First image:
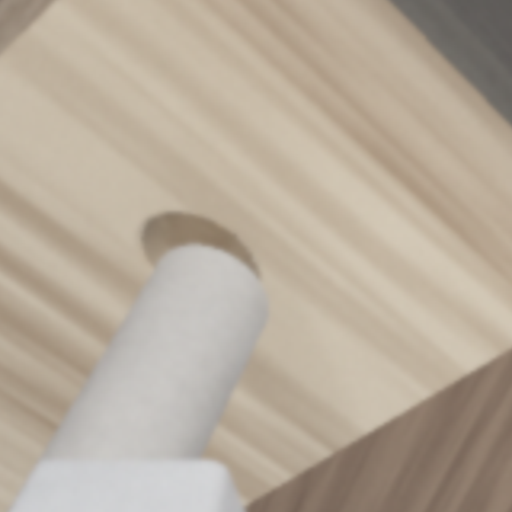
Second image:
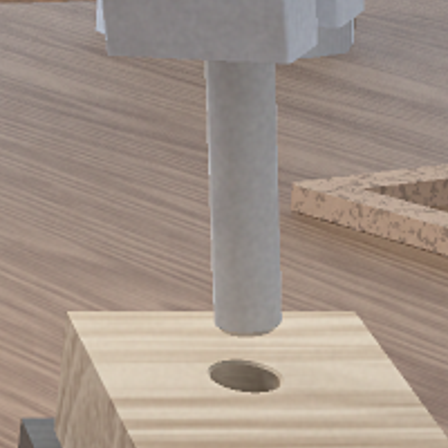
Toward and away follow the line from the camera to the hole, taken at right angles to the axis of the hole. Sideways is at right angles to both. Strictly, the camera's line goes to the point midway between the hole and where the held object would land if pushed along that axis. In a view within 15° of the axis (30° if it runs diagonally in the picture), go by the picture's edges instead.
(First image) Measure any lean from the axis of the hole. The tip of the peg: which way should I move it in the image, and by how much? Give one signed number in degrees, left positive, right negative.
4°
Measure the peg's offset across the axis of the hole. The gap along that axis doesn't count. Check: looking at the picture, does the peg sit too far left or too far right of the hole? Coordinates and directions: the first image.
Too far right
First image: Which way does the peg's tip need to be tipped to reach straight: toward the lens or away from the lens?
Toward the lens, by 9°.
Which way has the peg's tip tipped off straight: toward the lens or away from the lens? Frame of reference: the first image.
Away from the lens, by 9°.
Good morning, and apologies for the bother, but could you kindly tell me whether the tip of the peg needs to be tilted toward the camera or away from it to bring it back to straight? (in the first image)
Toward
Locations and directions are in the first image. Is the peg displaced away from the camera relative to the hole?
No
